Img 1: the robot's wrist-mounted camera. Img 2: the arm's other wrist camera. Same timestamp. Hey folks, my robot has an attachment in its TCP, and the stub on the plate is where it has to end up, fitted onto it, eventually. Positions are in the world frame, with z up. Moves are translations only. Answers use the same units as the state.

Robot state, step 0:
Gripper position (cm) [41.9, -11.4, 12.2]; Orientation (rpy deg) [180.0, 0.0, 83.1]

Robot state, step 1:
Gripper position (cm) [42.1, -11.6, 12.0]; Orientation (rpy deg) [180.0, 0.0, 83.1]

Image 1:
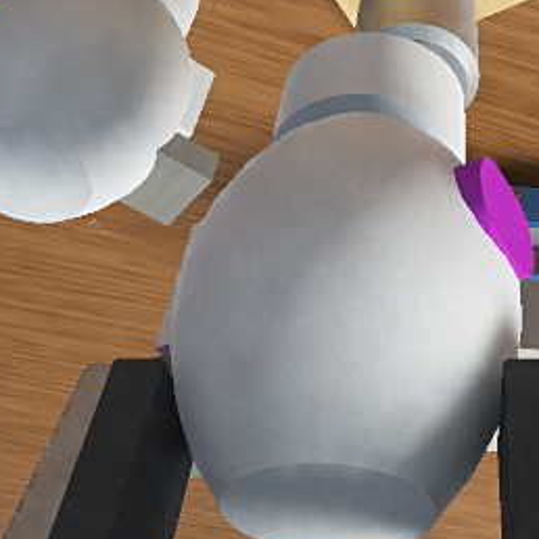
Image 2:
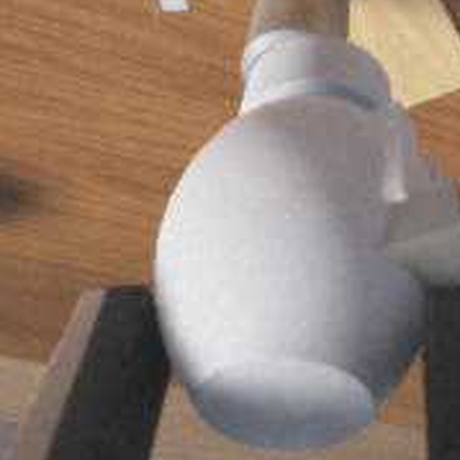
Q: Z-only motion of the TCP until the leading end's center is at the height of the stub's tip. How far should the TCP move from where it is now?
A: [0.0, 0.0, -0.6]
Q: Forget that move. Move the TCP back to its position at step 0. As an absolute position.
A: [41.9, -11.4, 12.2]
